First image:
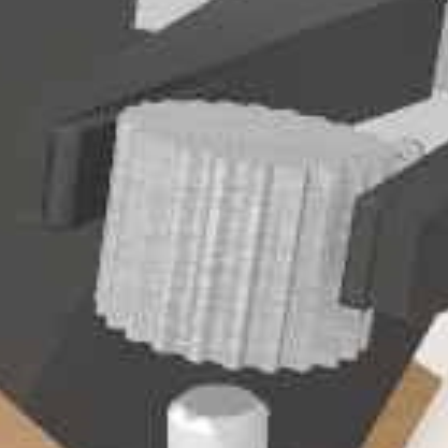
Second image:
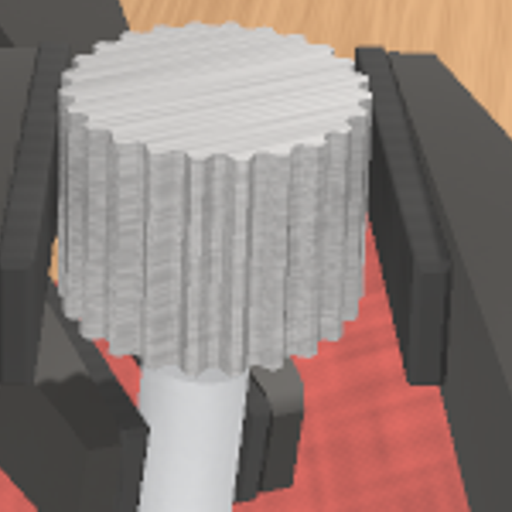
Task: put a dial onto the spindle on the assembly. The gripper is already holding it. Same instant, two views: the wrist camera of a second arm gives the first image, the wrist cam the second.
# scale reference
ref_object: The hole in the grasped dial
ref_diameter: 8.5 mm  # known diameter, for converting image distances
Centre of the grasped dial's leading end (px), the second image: (210, 281)
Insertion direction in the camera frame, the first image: [-0.03, 0.97, 0.24]

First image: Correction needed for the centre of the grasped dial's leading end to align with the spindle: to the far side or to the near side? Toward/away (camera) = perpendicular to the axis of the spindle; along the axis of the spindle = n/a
Near side

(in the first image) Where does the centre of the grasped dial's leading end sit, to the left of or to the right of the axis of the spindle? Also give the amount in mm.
Right, 0.9 mm
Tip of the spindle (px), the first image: (218, 400)
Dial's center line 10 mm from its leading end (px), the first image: (249, 201)
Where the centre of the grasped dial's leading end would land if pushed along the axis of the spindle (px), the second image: (200, 361)

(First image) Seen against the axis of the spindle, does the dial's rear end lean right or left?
Right

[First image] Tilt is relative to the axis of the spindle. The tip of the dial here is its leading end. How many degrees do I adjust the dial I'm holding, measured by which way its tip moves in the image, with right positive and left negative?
7°
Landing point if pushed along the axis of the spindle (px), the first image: (230, 387)
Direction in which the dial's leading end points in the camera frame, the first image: [-0.14, 0.97, 0.20]
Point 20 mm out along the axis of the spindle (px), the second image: (229, 92)
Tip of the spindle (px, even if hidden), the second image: (198, 342)
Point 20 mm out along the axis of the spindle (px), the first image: (224, 166)
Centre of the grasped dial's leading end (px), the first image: (232, 317)

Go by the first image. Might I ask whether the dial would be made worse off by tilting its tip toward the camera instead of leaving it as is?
Yes

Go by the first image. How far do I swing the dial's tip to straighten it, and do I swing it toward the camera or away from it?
3°, away from the camera
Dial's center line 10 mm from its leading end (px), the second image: (214, 158)
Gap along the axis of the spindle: 6.3 mm
